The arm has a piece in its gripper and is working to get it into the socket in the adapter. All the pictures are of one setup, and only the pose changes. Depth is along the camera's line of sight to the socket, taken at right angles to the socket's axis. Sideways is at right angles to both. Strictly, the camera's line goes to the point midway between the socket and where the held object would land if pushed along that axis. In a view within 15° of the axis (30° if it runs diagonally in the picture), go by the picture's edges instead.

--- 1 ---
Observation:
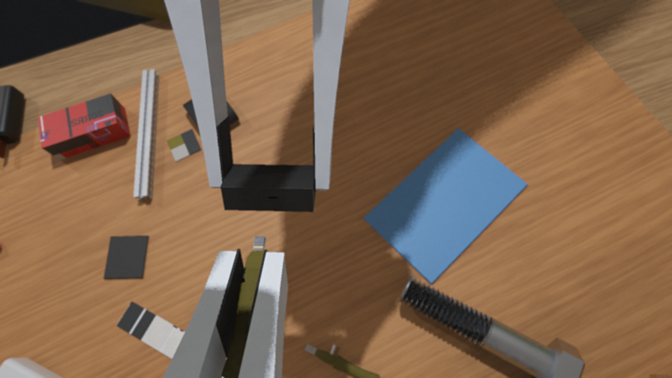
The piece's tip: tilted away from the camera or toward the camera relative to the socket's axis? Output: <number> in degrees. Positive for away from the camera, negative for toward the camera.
-6.5
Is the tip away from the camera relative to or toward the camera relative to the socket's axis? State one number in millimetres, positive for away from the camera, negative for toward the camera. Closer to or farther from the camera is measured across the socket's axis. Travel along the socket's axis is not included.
-2.4
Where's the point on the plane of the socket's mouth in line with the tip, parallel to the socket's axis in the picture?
[272, 192]

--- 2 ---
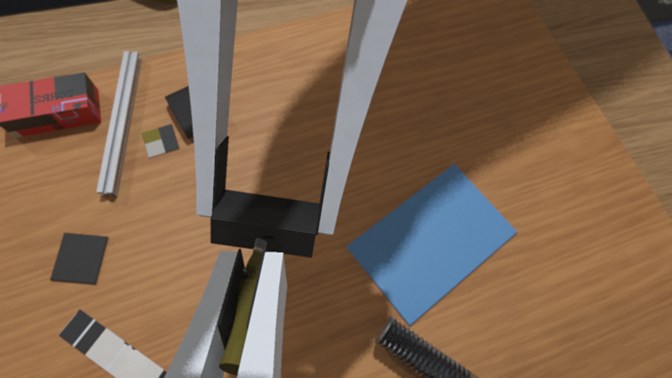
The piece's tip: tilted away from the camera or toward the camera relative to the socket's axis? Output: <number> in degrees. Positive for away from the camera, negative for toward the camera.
-1.8
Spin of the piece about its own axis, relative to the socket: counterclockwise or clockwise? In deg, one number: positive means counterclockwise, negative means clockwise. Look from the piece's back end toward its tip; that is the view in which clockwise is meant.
-19.7
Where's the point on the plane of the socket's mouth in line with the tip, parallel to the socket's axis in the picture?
[262, 236]

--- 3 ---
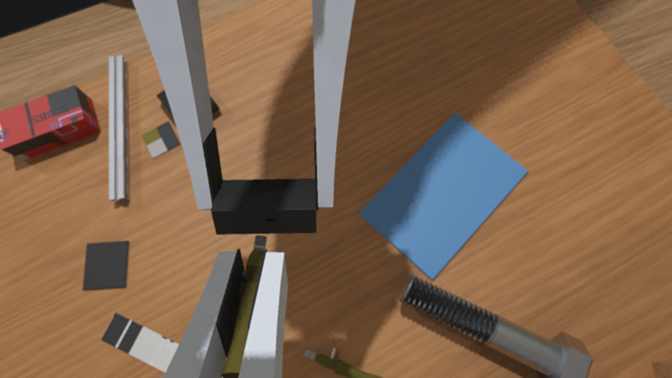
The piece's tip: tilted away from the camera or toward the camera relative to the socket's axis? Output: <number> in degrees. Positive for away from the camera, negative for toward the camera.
-5.0
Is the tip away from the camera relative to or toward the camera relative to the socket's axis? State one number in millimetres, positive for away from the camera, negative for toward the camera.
+1.5
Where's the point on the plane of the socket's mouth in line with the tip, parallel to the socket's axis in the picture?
[263, 221]

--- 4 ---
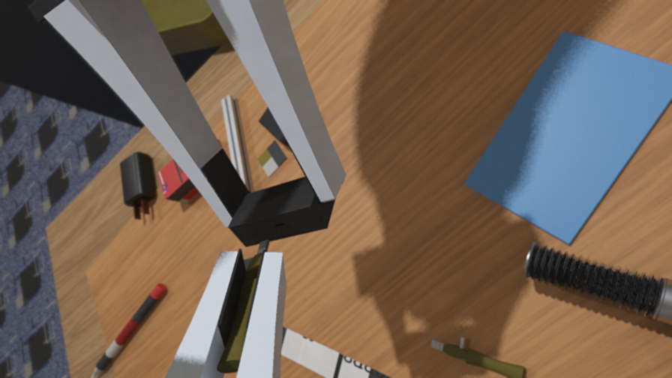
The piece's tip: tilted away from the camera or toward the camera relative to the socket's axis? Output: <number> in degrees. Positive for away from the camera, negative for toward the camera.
+11.4
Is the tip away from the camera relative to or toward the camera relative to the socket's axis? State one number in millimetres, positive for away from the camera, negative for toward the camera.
+2.9
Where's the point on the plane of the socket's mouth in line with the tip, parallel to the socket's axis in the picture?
[270, 226]

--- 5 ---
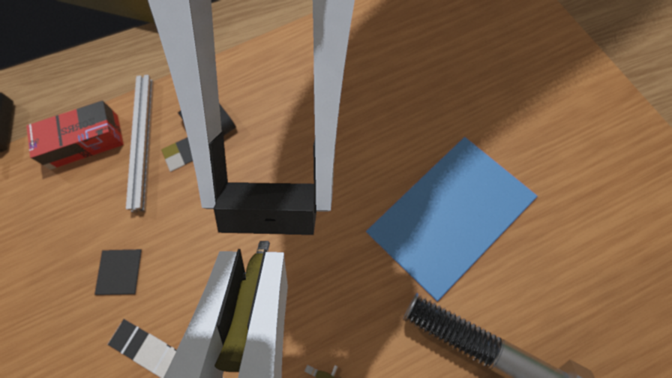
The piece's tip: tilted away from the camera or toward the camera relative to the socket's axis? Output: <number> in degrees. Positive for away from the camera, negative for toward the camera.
0.0
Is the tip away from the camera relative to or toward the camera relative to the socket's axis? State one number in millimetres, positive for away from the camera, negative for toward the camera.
0.0
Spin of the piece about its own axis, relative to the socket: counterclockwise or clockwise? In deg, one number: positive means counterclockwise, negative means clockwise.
0.0
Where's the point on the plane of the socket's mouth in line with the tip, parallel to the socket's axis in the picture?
[270, 219]

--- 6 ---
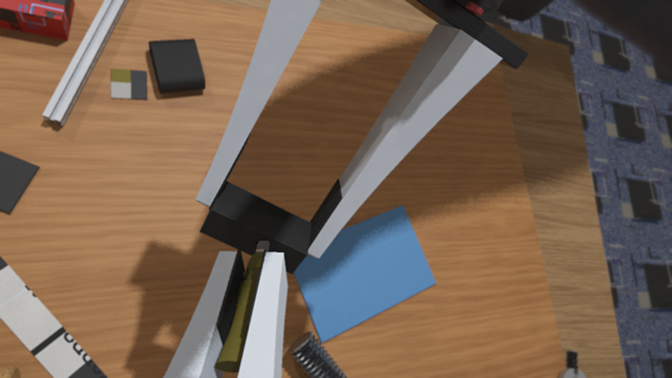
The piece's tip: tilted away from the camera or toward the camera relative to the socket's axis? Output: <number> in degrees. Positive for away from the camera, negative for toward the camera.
0.0
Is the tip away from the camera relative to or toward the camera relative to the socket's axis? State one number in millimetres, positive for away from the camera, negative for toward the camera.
-2.0
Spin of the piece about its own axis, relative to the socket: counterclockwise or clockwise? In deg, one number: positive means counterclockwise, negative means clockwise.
+31.5
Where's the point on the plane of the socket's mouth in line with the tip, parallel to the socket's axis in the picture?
[264, 240]

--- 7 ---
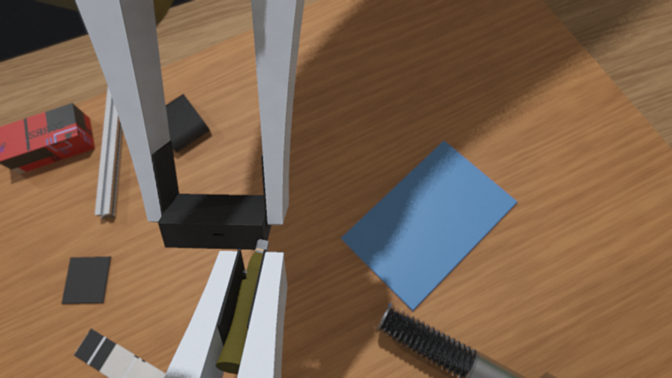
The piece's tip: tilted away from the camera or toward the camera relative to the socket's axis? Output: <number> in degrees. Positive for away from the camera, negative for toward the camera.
-0.6
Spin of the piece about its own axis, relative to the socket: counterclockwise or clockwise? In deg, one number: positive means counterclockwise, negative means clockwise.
-15.5
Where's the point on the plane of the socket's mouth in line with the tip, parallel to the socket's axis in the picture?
[264, 237]
